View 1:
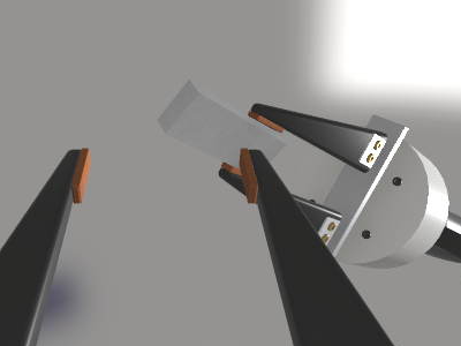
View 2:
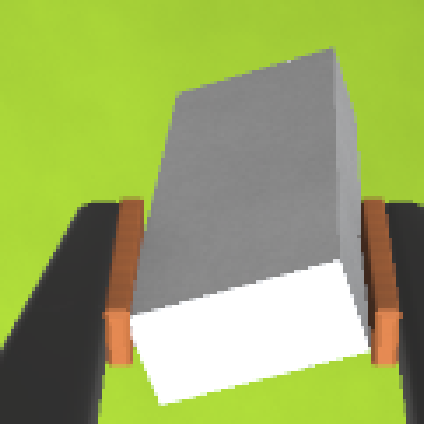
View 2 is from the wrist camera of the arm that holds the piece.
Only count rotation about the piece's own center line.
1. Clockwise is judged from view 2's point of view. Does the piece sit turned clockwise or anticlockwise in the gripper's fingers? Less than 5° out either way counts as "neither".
anticlockwise
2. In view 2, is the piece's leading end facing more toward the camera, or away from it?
away
